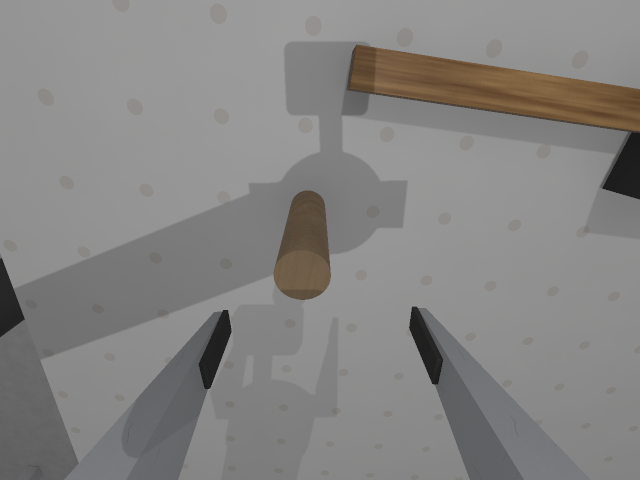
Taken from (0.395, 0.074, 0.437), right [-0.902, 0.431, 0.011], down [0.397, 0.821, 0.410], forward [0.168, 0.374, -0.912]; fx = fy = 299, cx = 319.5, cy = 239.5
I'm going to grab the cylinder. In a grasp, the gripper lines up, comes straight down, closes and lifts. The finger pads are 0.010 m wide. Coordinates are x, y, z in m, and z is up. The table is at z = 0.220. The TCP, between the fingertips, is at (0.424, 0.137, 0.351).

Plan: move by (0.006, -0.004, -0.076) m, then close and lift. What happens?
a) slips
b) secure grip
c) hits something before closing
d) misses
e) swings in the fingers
b

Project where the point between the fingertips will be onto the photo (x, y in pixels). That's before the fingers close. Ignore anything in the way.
(306, 233)

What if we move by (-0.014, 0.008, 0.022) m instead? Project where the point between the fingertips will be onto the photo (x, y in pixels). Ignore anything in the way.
(378, 371)

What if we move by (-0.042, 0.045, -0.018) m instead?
(448, 332)

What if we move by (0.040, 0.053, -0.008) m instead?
(291, 419)

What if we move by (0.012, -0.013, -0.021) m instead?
(280, 272)
